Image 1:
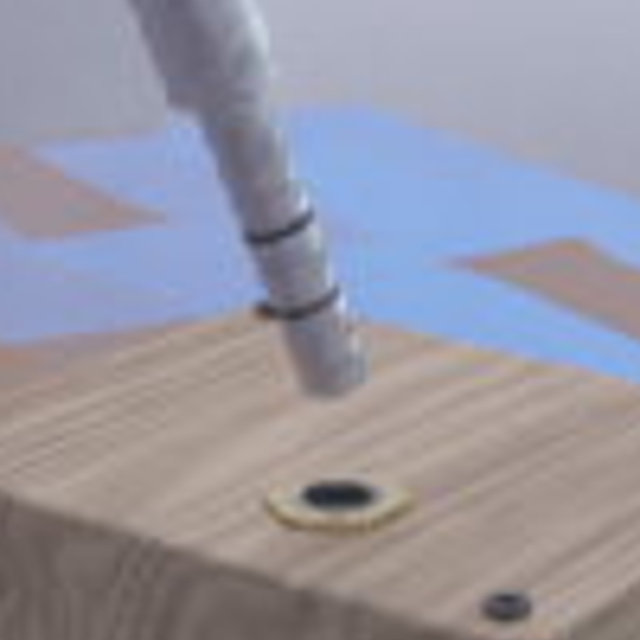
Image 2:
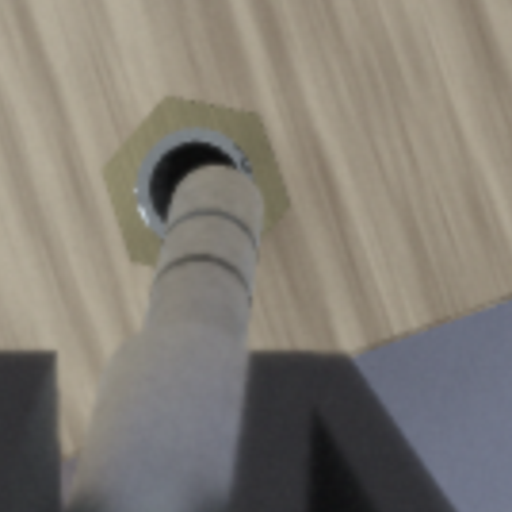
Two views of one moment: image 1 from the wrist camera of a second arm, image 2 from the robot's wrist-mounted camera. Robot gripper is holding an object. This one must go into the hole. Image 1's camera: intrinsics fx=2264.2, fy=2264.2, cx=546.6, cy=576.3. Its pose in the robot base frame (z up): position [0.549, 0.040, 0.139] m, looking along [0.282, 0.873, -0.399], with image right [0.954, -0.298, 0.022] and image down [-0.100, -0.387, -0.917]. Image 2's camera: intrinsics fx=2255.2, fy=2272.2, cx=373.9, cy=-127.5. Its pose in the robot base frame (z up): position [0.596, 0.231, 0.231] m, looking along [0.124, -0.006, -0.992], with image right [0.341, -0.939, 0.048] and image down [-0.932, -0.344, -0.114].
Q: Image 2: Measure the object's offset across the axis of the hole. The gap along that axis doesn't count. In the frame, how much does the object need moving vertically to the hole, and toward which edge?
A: 0.8 mm, toward the top edge
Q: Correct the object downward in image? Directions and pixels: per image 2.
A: No
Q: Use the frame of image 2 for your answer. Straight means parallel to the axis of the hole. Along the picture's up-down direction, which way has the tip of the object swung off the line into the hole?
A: Upward
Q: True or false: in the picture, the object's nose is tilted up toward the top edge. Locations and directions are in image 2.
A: True
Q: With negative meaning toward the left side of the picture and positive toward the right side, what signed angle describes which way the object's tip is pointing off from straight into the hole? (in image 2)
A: +3°
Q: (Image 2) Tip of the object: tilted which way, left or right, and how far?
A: 3° to the right
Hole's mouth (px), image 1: (336,496)
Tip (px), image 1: (338,386)
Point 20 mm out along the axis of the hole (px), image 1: (333,290)
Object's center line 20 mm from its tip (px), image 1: (263,191)
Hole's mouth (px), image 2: (195,188)
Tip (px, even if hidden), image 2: (218,204)
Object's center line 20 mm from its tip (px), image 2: (196,326)
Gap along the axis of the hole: 11.5 mm
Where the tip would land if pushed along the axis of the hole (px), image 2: (221,199)
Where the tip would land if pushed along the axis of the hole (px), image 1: (340,504)
